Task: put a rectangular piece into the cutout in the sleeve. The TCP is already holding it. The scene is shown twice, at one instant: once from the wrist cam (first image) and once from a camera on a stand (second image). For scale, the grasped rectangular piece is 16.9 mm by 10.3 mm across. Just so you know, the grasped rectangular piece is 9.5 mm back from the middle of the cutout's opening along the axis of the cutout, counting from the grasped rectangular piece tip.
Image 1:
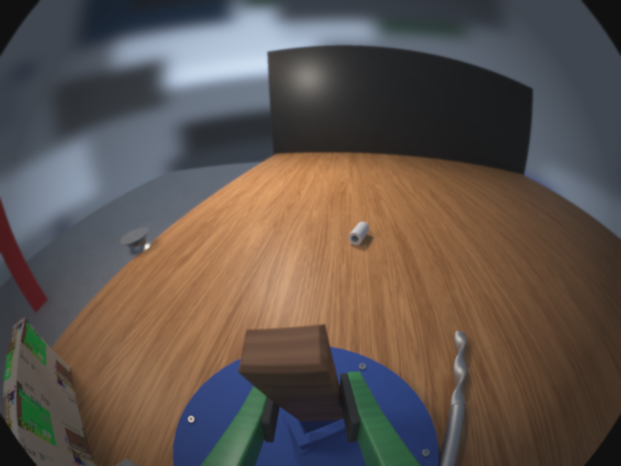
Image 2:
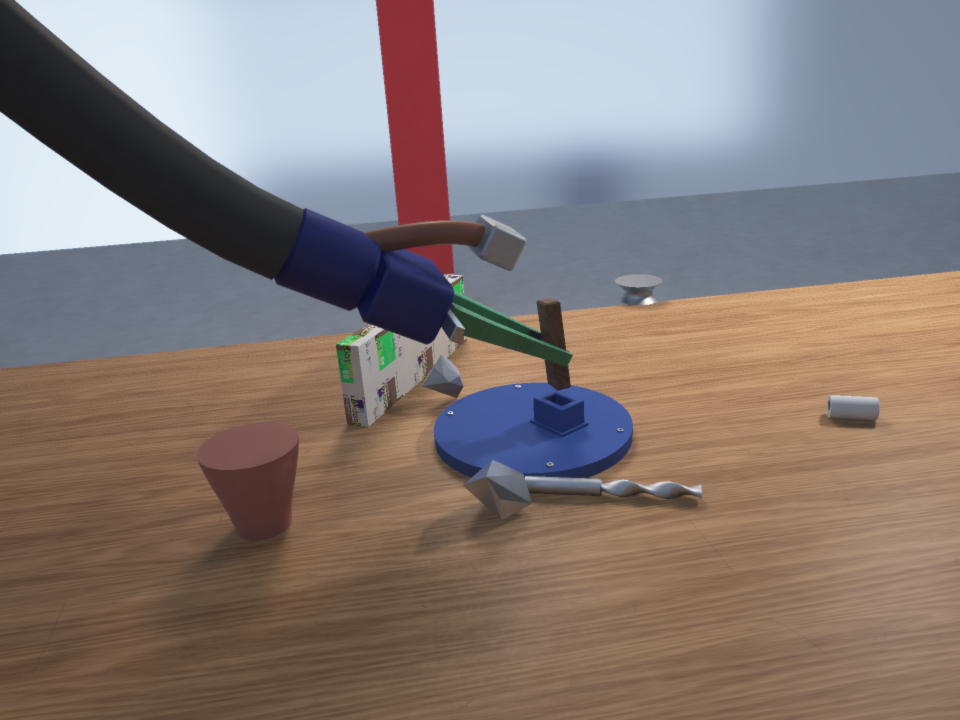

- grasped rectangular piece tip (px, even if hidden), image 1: [322, 409]
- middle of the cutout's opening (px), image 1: [319, 415]
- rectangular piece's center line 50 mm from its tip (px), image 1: [292, 365]
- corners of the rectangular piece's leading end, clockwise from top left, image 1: [304, 401], [339, 399], [340, 417], [303, 419]
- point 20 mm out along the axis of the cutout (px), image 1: [319, 403]
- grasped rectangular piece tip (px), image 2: [559, 386]
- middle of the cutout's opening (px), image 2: [558, 398]
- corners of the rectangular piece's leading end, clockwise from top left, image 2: [550, 385], [561, 382], [569, 387], [557, 390]
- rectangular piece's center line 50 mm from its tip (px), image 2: [549, 314]
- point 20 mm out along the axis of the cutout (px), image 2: [557, 371]
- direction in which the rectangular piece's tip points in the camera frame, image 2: [0.15, 0.95, 0.27]
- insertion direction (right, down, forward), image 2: [0.06, 0.92, 0.38]
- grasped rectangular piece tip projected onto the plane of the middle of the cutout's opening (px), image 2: [559, 399]
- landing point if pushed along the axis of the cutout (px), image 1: [321, 414]
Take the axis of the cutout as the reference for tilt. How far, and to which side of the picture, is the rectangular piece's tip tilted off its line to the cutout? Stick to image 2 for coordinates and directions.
6° to the right
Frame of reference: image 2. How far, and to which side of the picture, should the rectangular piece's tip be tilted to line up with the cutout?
6° to the left
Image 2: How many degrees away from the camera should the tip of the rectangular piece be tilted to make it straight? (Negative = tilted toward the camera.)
6°
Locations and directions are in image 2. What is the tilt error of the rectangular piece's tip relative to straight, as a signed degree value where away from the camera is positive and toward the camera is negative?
-6°
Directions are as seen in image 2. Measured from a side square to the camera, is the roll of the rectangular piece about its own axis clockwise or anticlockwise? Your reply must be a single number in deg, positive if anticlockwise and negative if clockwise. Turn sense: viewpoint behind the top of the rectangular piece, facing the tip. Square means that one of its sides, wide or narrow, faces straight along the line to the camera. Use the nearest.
19
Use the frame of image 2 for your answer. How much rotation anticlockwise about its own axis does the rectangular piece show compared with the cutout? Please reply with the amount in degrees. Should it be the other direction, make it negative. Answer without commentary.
-23
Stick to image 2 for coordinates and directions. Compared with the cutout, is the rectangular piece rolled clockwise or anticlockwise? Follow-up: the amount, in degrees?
clockwise, 23°
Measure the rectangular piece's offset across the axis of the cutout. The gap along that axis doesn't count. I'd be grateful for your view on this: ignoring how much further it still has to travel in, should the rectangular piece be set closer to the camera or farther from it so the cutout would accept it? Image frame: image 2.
farther
